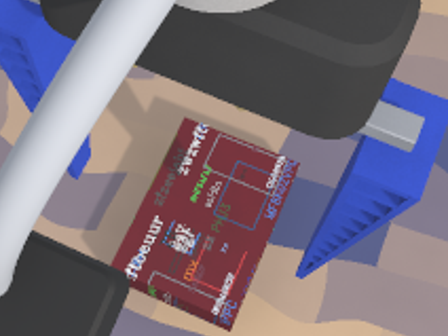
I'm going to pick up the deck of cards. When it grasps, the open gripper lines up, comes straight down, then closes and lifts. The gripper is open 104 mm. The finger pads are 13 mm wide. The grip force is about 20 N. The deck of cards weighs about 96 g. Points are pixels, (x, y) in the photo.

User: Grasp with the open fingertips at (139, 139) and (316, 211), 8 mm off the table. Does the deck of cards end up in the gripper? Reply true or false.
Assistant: true
